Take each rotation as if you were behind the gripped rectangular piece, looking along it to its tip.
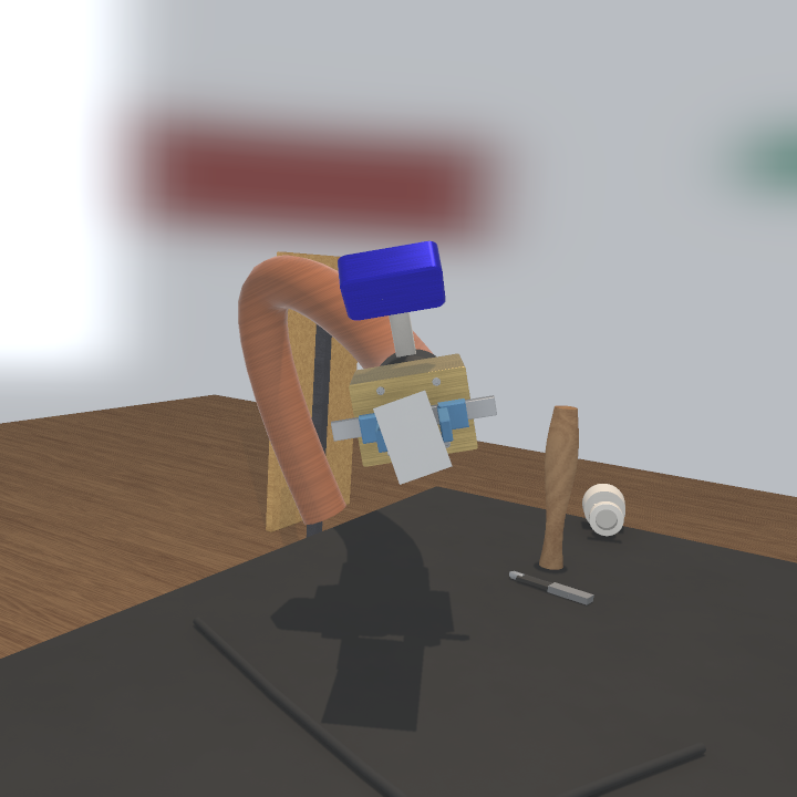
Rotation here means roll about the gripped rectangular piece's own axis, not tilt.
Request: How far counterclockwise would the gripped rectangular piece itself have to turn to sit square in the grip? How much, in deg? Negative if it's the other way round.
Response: +10.4
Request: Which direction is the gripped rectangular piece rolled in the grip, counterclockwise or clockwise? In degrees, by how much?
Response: 10.4° clockwise
